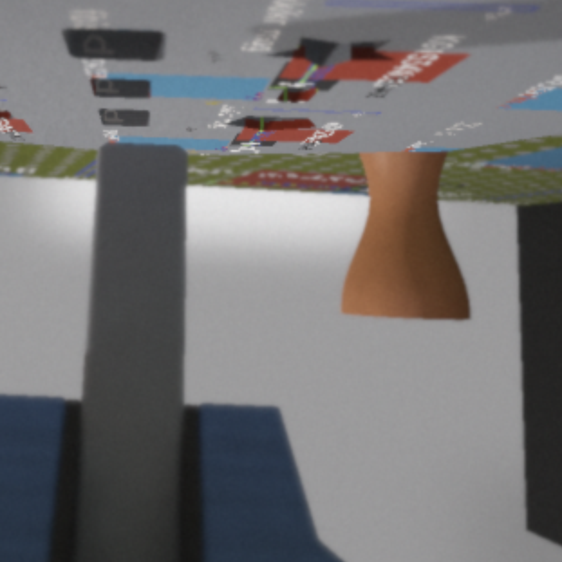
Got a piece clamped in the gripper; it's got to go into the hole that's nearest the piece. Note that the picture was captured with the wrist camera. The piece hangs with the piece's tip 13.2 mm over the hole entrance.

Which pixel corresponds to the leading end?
[142, 164]
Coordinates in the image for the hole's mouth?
[115, 45]
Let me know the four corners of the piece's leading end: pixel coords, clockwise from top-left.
[106, 142], [179, 145], [174, 185], [108, 182]
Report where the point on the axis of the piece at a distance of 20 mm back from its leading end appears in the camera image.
[134, 349]
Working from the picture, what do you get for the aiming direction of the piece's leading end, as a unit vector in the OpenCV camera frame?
[0.05, -0.89, 0.45]
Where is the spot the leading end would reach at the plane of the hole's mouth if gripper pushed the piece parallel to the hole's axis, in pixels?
[146, 47]
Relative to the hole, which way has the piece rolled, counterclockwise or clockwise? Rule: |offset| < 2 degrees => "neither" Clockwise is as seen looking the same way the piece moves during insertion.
neither
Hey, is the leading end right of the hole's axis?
Yes
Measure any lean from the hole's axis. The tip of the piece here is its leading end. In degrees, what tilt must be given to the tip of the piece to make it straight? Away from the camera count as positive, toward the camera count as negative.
-17°
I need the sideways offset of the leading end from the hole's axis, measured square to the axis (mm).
3.4
